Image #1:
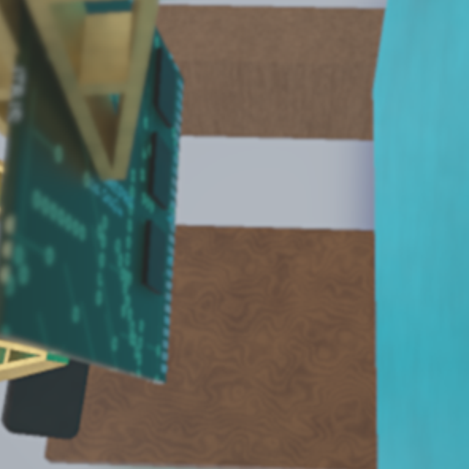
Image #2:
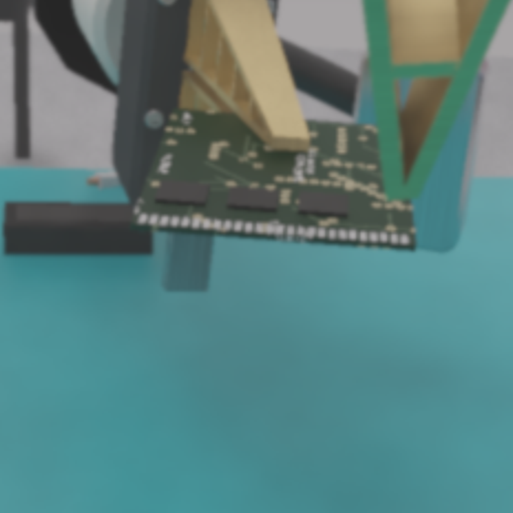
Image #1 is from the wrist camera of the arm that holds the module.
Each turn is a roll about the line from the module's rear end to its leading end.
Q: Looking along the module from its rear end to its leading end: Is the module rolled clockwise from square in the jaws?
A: yes
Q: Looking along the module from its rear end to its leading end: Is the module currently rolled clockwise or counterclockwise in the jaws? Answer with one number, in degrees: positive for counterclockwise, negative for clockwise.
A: -5
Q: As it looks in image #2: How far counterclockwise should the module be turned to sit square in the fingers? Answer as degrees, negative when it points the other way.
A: -5
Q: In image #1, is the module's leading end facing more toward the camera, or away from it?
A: away
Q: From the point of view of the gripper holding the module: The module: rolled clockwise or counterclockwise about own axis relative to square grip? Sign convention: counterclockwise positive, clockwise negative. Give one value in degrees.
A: -5
